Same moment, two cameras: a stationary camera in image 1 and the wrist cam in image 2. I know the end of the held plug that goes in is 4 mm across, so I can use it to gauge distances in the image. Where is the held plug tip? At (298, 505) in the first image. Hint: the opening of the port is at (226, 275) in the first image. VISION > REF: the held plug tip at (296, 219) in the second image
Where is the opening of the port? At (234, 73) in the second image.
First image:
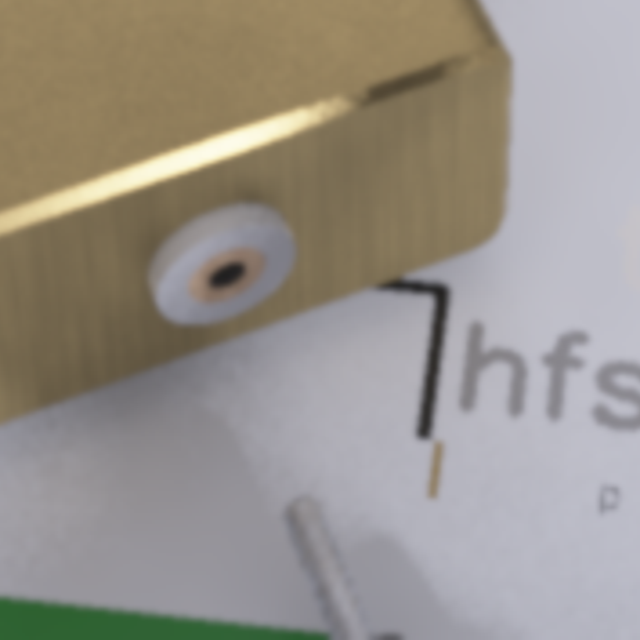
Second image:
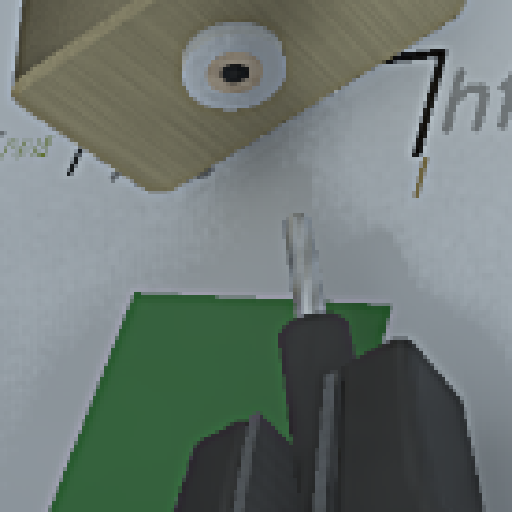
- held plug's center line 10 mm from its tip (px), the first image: (334, 592)
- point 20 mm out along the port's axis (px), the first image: (295, 437)
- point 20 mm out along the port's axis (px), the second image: (246, 177)
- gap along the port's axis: 21 mm
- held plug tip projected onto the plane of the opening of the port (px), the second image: (279, 113)
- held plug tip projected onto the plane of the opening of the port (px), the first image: (228, 338)
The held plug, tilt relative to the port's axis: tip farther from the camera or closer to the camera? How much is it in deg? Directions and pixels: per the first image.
0°
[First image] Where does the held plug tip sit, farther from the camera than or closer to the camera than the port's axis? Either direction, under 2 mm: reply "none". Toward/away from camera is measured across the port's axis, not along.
farther
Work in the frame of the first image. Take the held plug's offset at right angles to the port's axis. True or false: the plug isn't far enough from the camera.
False
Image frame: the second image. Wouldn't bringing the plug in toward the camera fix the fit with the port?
Yes
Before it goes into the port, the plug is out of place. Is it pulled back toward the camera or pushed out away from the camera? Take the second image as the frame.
Pushed out
